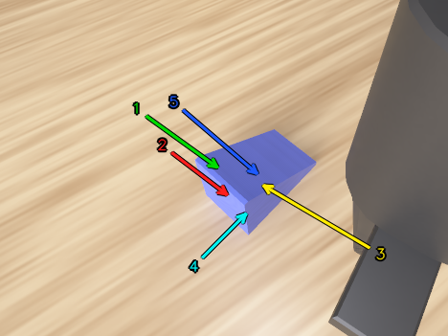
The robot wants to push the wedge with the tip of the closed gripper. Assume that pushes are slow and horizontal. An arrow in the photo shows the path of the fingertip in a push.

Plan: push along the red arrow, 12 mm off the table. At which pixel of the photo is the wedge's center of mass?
[251, 177]

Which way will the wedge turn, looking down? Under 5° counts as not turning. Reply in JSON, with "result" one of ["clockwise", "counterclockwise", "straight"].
{"result": "counterclockwise"}
